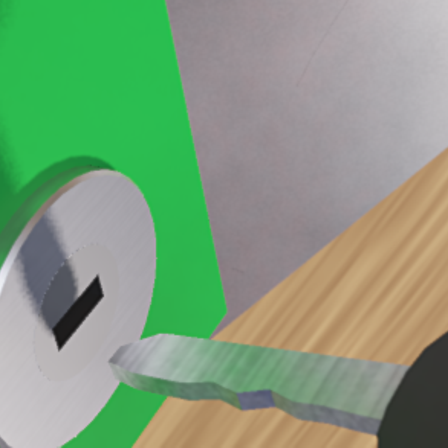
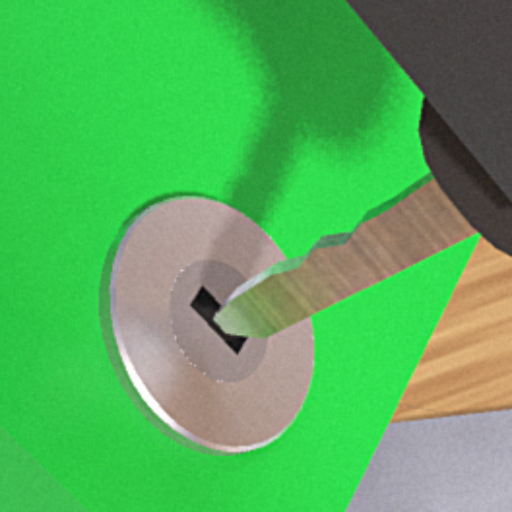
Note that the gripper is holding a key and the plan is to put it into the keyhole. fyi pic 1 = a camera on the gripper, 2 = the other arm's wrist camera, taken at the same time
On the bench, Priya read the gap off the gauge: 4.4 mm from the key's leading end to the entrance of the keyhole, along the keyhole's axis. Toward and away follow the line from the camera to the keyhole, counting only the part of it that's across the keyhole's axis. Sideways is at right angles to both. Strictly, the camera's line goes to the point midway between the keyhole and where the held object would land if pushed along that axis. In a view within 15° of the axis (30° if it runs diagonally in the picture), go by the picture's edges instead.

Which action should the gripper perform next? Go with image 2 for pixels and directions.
Swing the key's back end 4° toward the bottom of the picture and 8° nearer to the camera, pivoting on its tip. Roll it 2° anticlockwise, as seen from its back end. Shift the key 4 mm further from the camera. Then slide it straight in.
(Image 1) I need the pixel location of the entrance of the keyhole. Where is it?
[78, 312]
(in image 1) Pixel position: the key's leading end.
[117, 362]
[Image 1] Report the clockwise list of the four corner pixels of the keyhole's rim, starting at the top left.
[97, 273], [103, 296], [58, 352], [51, 329]
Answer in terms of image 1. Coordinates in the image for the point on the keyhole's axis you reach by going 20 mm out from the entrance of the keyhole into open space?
[281, 365]
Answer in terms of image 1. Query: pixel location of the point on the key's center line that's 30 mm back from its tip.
[426, 406]
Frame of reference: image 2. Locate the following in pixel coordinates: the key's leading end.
[223, 319]
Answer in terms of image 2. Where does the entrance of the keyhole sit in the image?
[219, 320]
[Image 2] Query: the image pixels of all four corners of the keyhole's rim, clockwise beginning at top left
[202, 285], [249, 335], [237, 355], [189, 305]
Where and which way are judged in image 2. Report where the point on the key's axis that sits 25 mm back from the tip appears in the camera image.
[435, 210]
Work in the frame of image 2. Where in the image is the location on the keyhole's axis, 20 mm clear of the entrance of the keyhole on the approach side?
[366, 260]
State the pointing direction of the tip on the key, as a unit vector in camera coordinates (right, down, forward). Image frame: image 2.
[-0.68, 0.38, 0.62]
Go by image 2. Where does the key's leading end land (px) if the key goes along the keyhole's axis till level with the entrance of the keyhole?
[193, 331]
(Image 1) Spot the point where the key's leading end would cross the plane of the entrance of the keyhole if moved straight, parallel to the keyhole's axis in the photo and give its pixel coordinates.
[75, 351]
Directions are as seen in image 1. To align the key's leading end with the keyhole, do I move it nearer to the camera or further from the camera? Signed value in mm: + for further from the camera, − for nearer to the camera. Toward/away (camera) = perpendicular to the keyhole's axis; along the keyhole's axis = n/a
-2
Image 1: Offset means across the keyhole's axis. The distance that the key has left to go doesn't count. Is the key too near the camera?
No
